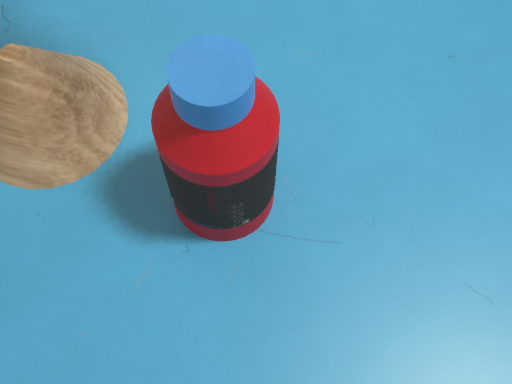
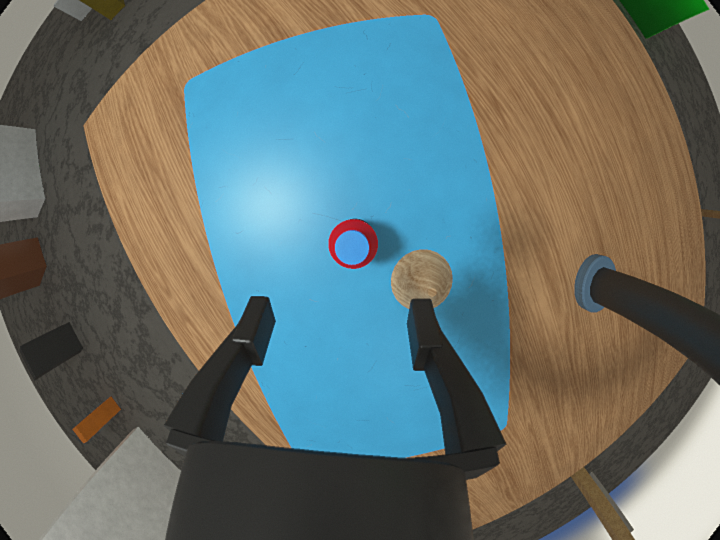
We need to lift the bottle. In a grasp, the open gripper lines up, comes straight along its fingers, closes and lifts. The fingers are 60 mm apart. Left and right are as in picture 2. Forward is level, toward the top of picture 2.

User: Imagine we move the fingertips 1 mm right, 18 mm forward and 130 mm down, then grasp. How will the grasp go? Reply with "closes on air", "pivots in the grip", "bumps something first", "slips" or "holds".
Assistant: holds

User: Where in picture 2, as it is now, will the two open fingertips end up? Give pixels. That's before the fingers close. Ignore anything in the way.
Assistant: (318, 241) and (386, 242)

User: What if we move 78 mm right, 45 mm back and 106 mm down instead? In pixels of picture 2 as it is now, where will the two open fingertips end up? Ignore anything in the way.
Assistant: (406, 318) and (472, 316)

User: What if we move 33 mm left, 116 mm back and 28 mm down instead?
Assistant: (264, 438) and (344, 446)
